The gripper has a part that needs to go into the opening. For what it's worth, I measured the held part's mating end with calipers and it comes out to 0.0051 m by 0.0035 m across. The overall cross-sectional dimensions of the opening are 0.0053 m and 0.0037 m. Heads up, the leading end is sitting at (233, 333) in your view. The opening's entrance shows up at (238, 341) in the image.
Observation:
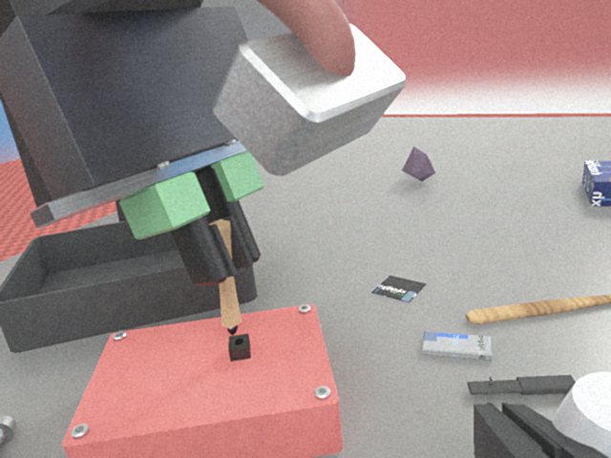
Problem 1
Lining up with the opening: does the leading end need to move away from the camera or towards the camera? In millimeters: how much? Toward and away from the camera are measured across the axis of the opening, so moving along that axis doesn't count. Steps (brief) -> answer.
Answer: Leading end at (233, 333), opening at (238, 341)
Gap along the axis ≈ 3.5 mm
Pushed straight in, it lands at (234, 340)
Its miss has a component of 1.9 px away from the camera
Scale that way ≈ 1.31 px/mm
Offset = 1.9 / 1.31 = 1.5 mm
Answer: Towards, 1.5 mm
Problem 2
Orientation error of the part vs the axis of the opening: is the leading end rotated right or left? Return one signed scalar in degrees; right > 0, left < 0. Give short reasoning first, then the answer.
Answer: Leading end at (233, 333)
50 mm back along its center line: (219, 222)
If it were straight, that would be at (213, 225)
The difference has a component of 6.2 px right
At about 2.6 px/mm, that's 6.2 / 2.6 = 2.4 mm
Its upper end leans asin(2.4 / 50) = 3° that way, so its leading end points left
Answer: -3
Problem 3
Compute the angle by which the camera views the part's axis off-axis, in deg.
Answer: 60 degrees
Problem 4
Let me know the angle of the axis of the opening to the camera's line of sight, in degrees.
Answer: 56 degrees
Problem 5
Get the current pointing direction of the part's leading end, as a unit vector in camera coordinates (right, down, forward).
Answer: [0.06, 0.94, 0.34]
